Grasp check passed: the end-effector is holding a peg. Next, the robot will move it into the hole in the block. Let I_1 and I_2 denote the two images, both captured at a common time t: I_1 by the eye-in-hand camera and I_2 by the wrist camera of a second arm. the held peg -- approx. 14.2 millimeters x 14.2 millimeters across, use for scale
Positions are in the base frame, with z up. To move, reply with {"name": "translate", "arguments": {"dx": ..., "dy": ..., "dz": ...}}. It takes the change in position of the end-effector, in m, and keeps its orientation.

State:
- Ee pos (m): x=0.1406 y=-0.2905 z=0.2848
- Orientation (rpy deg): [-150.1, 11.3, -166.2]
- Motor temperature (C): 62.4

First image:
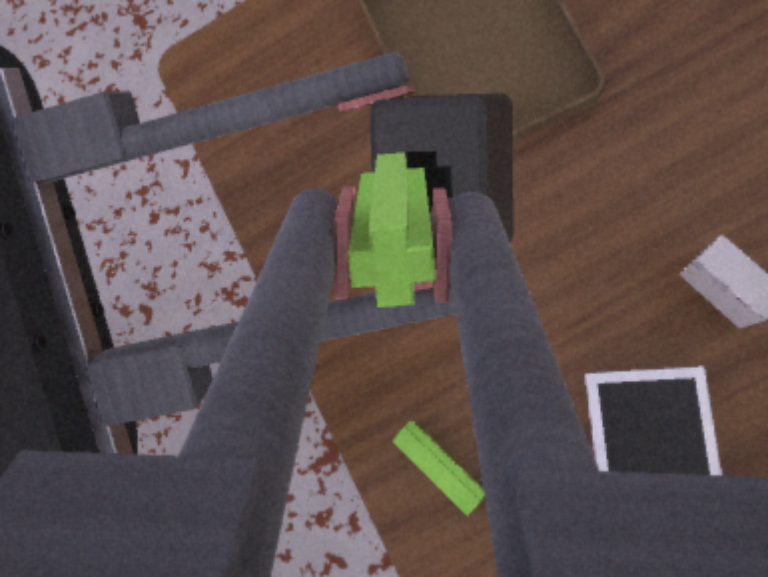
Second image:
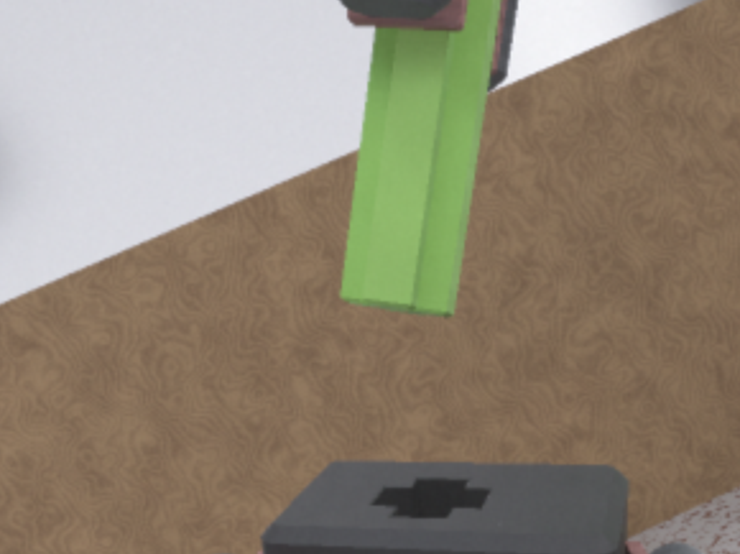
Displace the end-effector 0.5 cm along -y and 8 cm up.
{"name": "translate", "arguments": {"dx": 0.0000, "dy": -0.0050, "dz": 0.0800}}

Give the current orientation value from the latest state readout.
[-150.1, 11.3, -166.2]
